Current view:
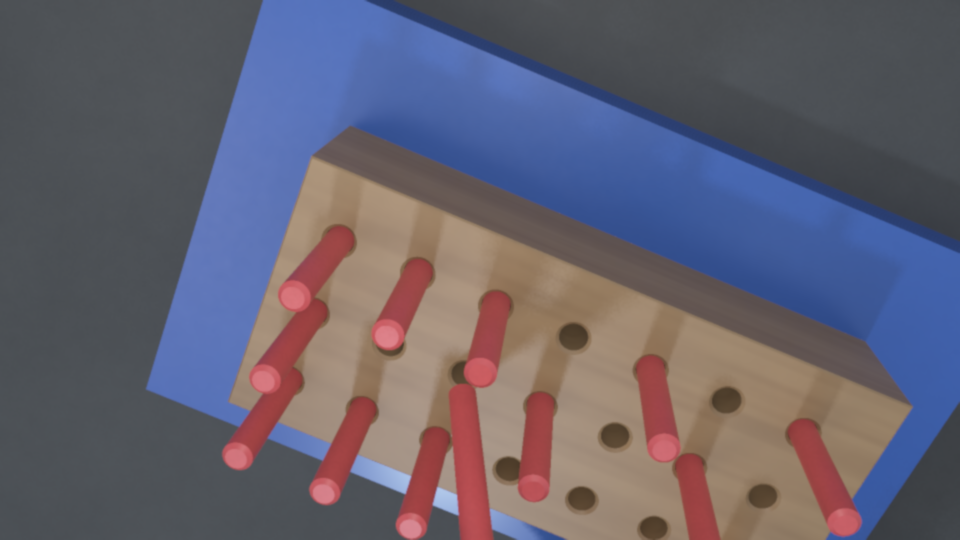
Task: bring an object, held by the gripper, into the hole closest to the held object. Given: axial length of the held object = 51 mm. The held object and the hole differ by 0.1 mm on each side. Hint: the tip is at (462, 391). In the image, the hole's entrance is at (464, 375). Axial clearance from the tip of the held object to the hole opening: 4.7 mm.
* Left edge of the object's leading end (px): (452, 390)
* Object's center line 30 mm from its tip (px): (474, 513)
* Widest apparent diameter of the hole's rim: 29 px
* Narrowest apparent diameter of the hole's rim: 26 px
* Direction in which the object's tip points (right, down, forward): [-0.09, -0.61, 0.79]
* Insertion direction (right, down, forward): [0.10, -0.33, 0.94]
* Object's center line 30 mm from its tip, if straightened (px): (440, 472)
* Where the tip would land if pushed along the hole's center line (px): (464, 380)

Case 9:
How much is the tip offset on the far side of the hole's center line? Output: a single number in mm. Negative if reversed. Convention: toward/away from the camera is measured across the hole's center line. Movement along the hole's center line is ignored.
1

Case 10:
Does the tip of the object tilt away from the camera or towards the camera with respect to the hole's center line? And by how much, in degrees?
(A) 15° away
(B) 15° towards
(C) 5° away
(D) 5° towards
B

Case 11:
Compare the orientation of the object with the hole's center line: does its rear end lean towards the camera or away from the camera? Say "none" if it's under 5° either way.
Away
